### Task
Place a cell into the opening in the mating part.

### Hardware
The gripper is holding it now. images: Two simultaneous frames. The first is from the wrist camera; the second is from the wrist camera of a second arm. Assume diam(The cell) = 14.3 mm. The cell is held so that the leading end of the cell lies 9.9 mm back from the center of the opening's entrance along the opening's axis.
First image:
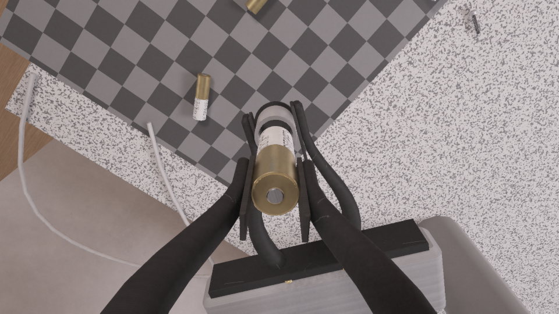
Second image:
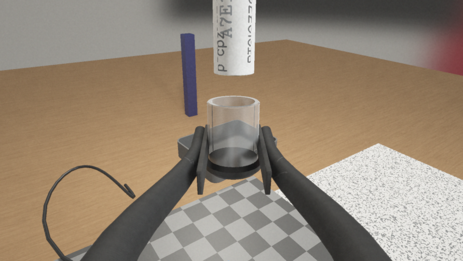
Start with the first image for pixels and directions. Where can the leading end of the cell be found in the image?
(275, 142)
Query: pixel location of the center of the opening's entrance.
(275, 136)
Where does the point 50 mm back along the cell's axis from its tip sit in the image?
(275, 194)
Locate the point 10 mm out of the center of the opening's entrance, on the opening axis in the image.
(275, 143)
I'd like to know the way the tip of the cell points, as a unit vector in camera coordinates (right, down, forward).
[-0.01, -0.34, 0.94]
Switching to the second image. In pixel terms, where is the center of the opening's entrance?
(233, 101)
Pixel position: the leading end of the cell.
(233, 73)
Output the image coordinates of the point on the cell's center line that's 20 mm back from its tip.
(234, 13)
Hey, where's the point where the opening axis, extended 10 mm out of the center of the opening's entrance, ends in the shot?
(233, 73)
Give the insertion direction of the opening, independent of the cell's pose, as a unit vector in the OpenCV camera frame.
[0.00, 0.95, 0.32]
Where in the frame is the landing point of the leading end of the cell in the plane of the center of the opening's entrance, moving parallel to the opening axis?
(233, 100)
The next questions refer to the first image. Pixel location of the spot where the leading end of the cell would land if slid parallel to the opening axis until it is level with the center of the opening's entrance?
(275, 135)
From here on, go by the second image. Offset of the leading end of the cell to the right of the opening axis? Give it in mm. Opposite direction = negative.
0
